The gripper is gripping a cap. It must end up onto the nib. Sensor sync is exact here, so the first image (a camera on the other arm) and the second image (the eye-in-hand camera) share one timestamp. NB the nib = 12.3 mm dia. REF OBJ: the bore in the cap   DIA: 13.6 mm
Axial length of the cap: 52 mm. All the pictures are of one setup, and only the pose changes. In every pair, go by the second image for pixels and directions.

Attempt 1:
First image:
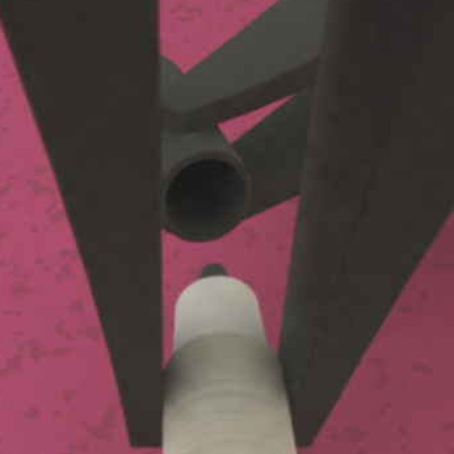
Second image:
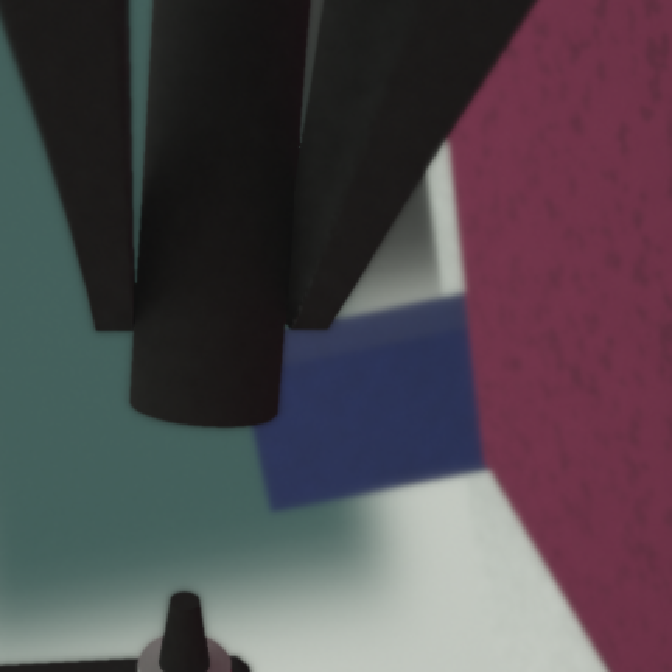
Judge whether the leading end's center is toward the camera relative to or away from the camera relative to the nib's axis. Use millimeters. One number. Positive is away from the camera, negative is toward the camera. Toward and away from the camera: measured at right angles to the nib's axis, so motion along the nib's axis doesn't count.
0.2

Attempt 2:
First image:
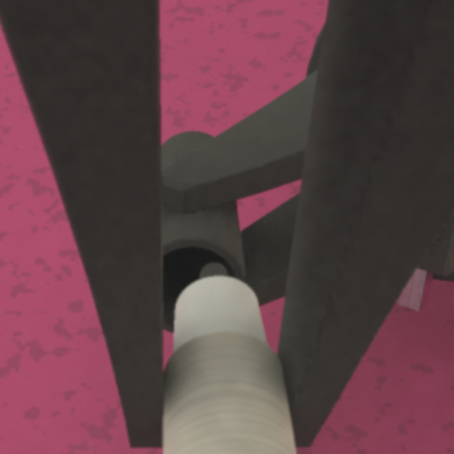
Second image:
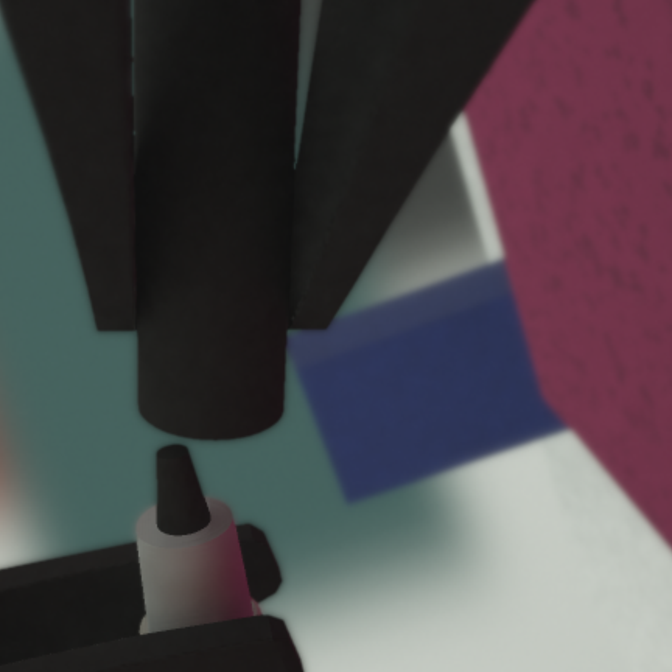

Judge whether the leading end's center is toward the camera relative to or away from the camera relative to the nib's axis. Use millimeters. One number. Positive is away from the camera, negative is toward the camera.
2.8

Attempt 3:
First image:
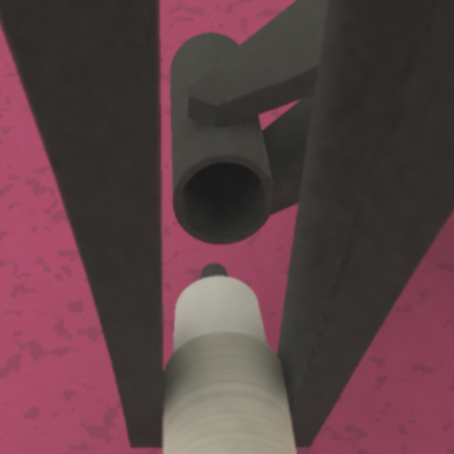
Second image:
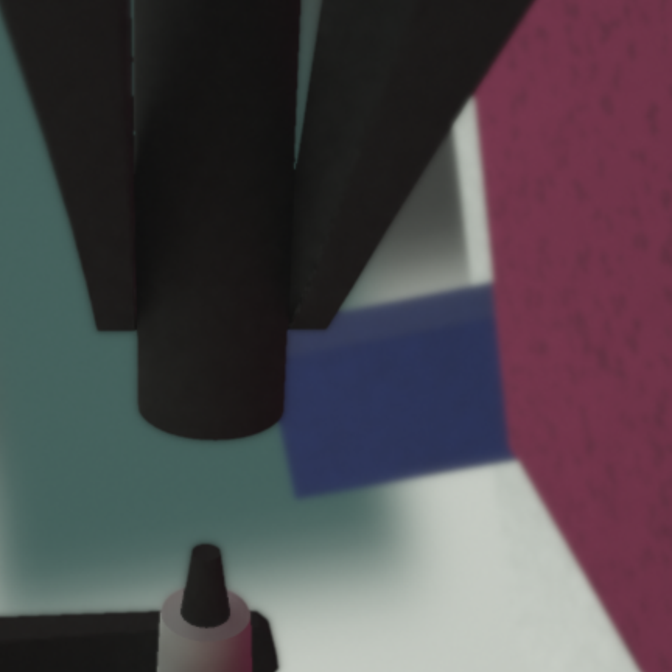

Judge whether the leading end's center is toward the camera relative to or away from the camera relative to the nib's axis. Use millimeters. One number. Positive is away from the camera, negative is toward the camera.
-2.5

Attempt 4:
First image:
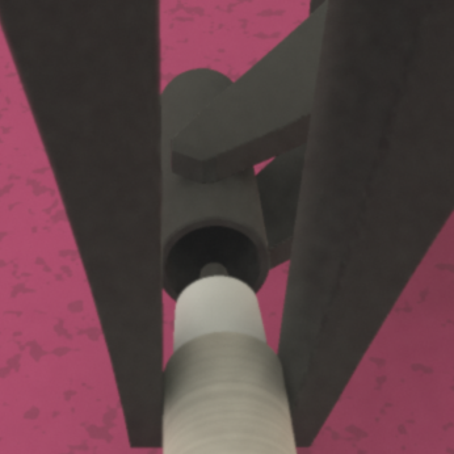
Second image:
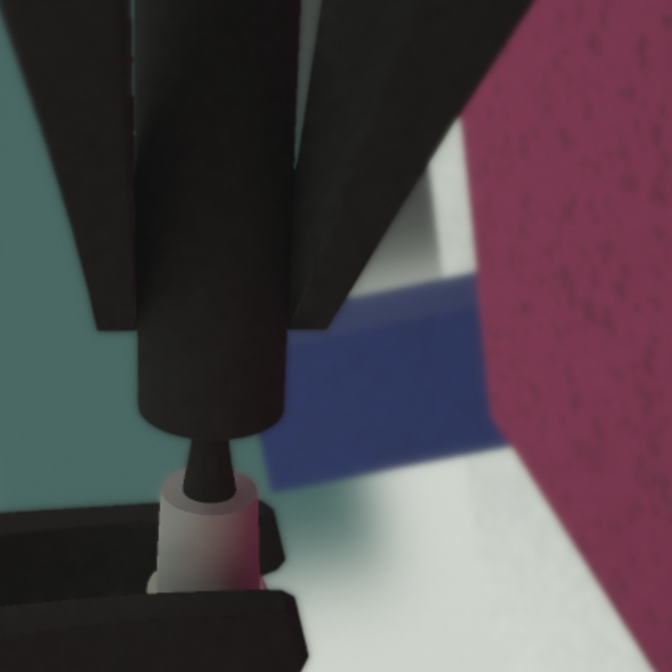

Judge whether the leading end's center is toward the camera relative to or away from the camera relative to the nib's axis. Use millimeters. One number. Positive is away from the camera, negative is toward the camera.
0.0

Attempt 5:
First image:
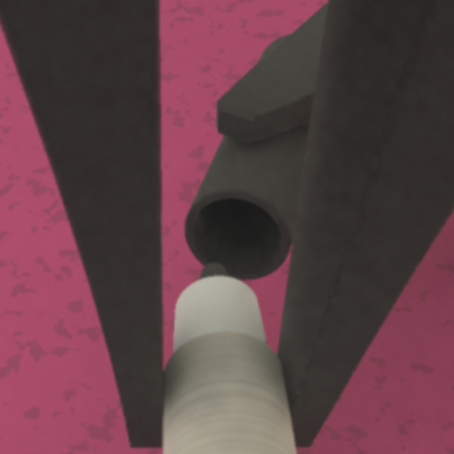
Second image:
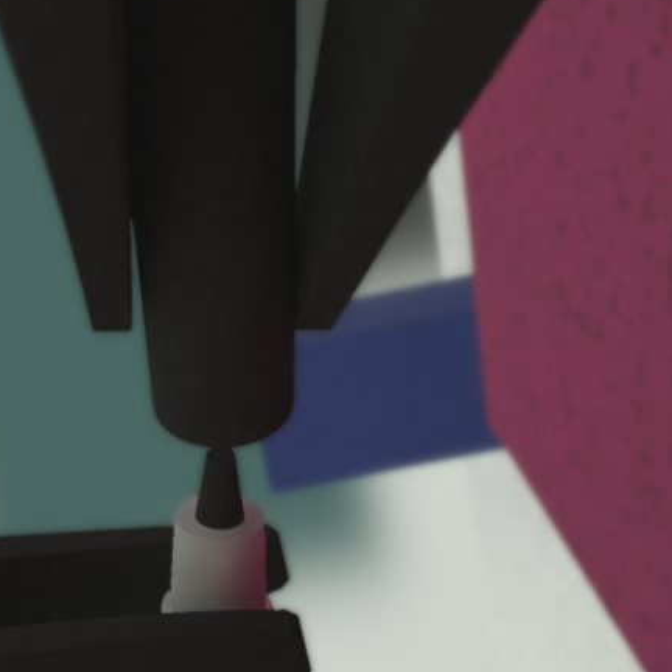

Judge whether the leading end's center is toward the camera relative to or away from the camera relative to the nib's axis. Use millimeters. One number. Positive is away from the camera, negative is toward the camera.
-3.8
